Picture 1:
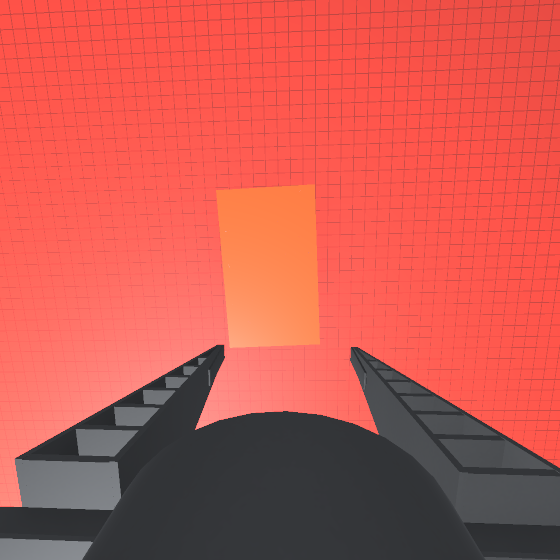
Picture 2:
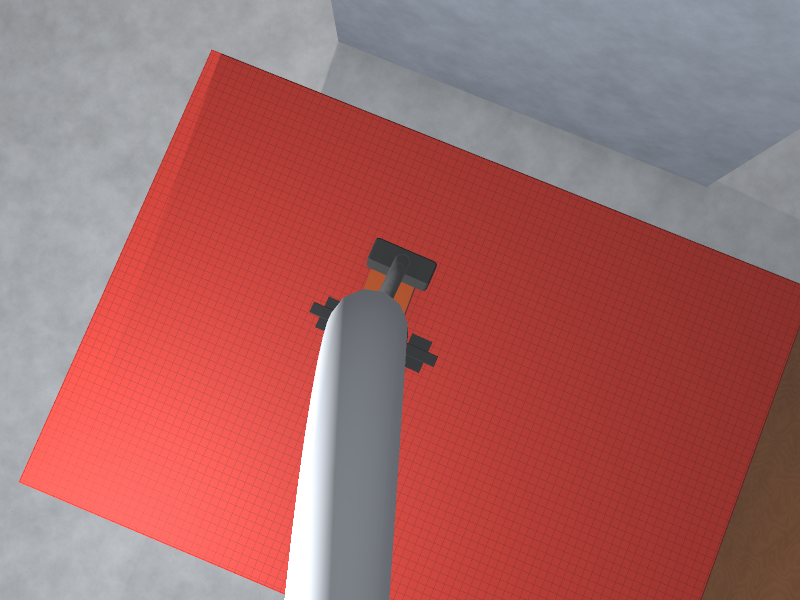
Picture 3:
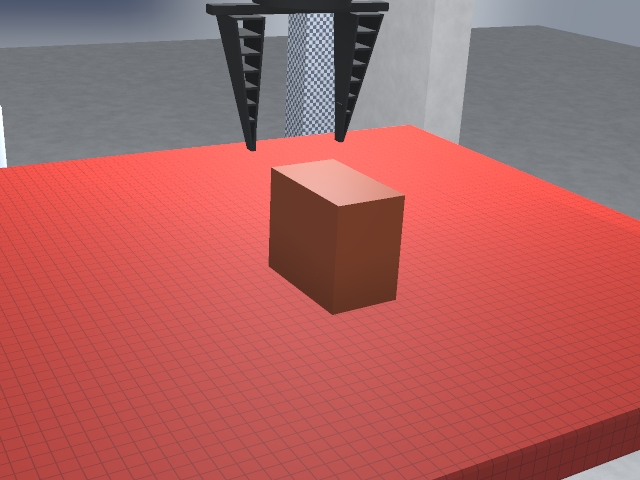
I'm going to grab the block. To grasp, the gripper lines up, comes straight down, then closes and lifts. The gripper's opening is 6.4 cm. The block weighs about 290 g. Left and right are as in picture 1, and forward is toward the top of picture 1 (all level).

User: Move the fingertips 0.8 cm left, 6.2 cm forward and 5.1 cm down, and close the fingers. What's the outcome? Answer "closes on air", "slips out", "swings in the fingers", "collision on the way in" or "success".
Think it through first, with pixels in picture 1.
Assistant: Open fingertips: (226, 229) and (324, 230)
Their height above the table: 3.7 cm
Way in: clear.
The fingers overlap it by 3.7 cm from their tips.
Width at the pads: 5.0 cm
Once gripped, the pads press on it head-on.
Weight: about 290 g
Center of mass: (273, 262), 2.1 cm horizontally from the middle of where it's gripped
The pads can hold that.
Answer: success
